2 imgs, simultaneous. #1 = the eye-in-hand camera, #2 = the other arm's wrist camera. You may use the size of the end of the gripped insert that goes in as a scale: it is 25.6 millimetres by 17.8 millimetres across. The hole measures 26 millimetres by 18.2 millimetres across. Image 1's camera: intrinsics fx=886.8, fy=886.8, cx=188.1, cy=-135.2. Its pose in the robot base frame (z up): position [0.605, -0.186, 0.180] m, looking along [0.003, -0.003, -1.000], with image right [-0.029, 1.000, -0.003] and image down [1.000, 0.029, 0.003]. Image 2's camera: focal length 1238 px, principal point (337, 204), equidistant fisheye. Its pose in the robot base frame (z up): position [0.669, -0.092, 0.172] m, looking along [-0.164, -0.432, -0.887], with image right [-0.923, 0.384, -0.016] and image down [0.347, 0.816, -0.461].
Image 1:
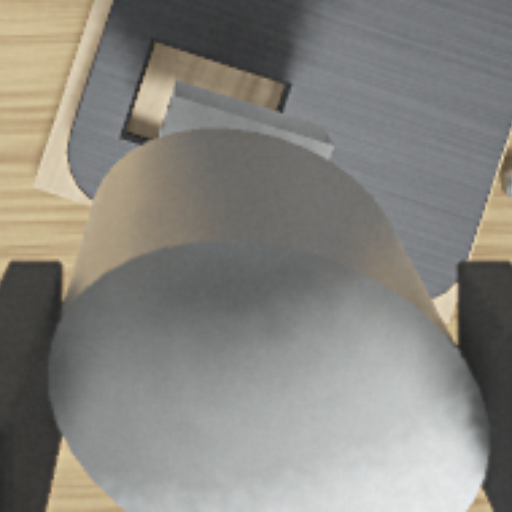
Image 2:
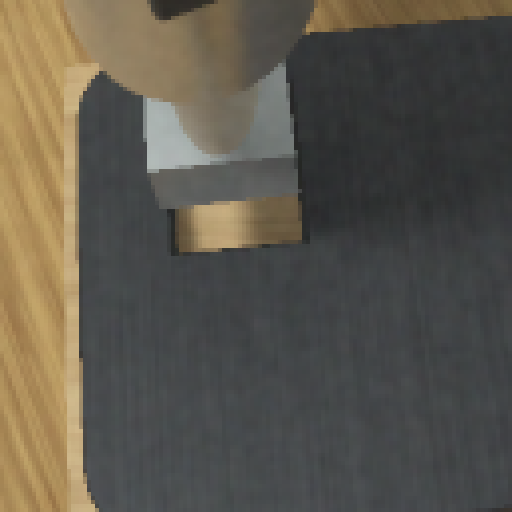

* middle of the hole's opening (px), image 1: (205, 110)
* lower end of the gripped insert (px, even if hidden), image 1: (233, 151)
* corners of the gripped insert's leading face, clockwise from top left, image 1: (178, 81), (318, 125), (288, 222), (148, 178)
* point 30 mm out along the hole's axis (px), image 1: (209, 165)
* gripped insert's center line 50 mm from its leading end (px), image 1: (253, 302)
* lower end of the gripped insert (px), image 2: (222, 121)
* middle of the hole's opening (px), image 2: (233, 166)
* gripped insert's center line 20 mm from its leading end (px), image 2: (206, 34)
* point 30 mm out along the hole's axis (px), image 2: (212, 51)
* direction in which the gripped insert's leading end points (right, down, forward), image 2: [0.02, 0.46, 0.89]
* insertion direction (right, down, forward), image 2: [0.02, 0.46, 0.89]
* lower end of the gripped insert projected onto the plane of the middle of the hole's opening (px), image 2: (236, 191)
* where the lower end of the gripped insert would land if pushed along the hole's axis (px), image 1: (228, 117)
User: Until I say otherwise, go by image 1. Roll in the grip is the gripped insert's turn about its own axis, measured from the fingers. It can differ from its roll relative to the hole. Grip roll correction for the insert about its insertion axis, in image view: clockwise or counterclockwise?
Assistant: counterclockwise
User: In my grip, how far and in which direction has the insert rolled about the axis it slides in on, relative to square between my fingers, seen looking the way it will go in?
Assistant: 17° clockwise
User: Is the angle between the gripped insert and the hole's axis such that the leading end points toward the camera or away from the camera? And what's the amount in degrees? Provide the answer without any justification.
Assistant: 0°
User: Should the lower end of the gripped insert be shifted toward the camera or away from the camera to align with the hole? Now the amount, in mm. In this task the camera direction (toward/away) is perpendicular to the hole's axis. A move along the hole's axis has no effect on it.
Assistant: toward, 2 mm
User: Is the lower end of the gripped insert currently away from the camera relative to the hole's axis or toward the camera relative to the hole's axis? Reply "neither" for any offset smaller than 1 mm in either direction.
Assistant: away
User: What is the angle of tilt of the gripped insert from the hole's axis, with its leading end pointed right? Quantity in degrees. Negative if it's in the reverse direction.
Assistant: 0
